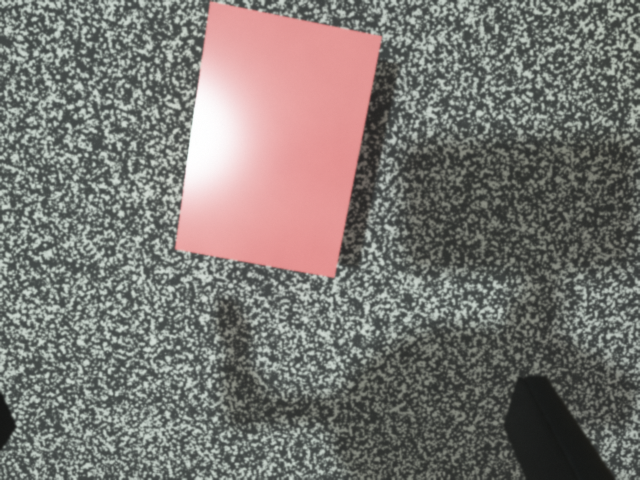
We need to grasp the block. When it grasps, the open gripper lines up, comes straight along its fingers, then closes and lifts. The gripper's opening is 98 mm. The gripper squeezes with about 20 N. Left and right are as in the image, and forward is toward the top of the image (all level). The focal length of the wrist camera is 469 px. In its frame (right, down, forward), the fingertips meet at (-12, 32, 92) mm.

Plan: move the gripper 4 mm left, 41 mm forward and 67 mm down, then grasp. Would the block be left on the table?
No.

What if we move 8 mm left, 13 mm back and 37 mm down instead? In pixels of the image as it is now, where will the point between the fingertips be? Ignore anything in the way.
(248, 378)

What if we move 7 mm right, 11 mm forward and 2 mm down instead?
(294, 345)
